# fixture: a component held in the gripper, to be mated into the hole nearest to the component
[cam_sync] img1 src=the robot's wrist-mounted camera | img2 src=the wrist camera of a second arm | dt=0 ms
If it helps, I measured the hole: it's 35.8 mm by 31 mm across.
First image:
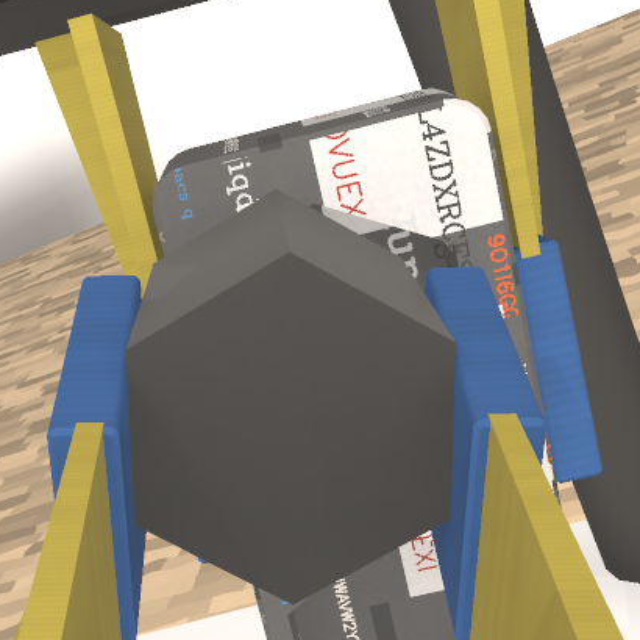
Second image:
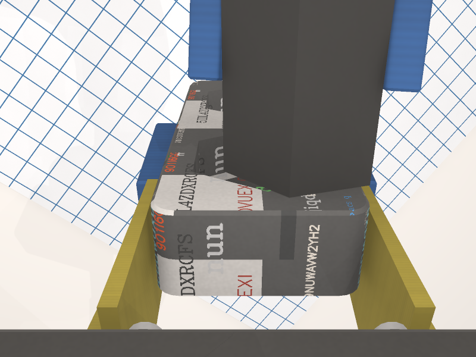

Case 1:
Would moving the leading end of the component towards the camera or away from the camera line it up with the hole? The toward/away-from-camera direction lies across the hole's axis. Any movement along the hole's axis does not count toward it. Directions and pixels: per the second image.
Away
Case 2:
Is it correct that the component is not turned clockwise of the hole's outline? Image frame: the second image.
No
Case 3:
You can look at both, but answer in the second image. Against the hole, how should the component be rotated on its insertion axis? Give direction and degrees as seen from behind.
Anticlockwise 13°
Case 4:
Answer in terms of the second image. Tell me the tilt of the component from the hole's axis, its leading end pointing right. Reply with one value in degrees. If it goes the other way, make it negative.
0
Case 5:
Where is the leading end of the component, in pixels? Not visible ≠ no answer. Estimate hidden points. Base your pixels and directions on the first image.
x=278, y=330
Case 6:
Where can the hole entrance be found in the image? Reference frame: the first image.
x=345, y=343
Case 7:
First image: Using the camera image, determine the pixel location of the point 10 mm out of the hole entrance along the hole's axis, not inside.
x=352, y=365
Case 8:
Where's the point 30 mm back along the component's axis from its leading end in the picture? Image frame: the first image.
x=287, y=403
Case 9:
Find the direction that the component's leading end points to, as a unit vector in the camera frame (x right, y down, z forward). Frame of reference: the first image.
[0.02, -0.30, 0.95]
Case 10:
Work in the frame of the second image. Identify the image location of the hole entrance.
x=263, y=155
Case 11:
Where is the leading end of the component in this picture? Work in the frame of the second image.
x=299, y=161
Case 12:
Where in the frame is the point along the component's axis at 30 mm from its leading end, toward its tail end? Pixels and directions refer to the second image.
x=307, y=20
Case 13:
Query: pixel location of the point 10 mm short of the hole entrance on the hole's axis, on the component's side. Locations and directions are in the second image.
x=264, y=113
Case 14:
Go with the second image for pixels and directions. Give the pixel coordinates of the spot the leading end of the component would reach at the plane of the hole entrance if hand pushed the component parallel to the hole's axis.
x=299, y=161
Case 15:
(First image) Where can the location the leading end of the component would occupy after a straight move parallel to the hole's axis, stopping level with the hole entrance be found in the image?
x=278, y=329
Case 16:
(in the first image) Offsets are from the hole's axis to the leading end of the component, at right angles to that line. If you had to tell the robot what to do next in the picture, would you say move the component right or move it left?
I'd say move it right.
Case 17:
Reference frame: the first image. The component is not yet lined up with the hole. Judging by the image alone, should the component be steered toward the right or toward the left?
Toward the right
